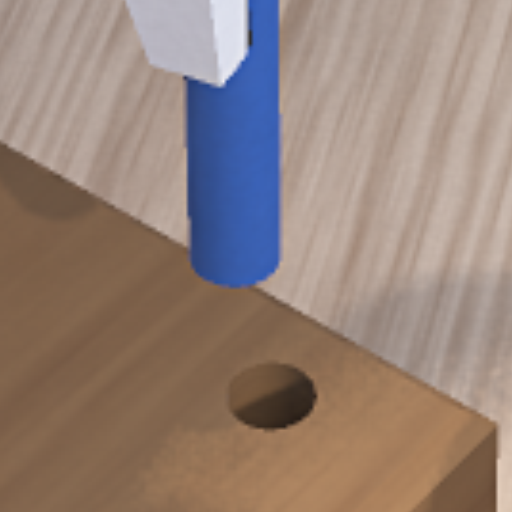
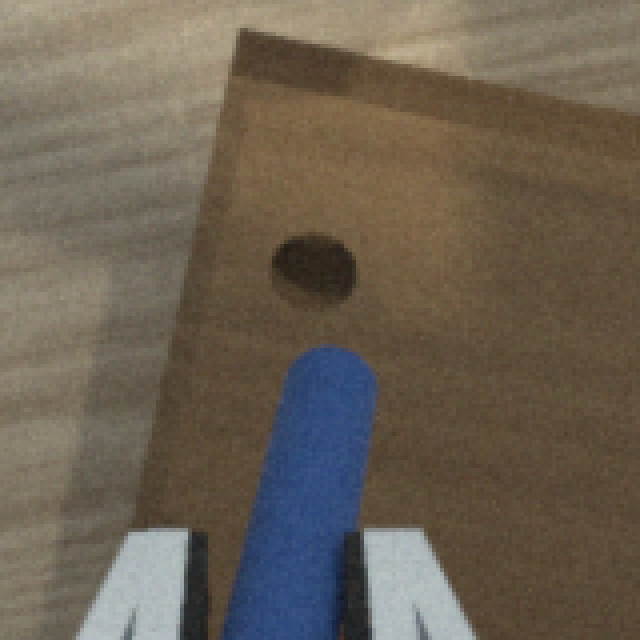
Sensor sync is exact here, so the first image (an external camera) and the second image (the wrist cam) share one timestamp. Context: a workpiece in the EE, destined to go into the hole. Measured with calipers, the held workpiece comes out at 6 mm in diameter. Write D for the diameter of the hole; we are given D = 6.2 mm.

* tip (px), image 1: (234, 262)
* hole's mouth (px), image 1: (271, 395)
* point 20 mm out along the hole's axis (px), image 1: (259, 186)
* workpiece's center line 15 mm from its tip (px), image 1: (232, 84)
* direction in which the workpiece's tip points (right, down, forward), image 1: [0.05, 0.82, 0.57]
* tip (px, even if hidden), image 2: (331, 384)
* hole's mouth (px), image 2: (313, 273)
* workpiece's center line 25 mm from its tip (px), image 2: (284, 618)
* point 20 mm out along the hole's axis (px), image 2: (302, 413)
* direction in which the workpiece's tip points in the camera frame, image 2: [0.09, -0.35, 0.93]
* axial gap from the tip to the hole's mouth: 14.0 mm
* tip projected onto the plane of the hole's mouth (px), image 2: (336, 289)
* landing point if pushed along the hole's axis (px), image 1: (244, 405)
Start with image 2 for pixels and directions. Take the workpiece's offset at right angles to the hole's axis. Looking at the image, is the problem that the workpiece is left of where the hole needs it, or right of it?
It's right of it.
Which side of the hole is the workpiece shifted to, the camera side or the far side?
The far side, 1.2 mm.
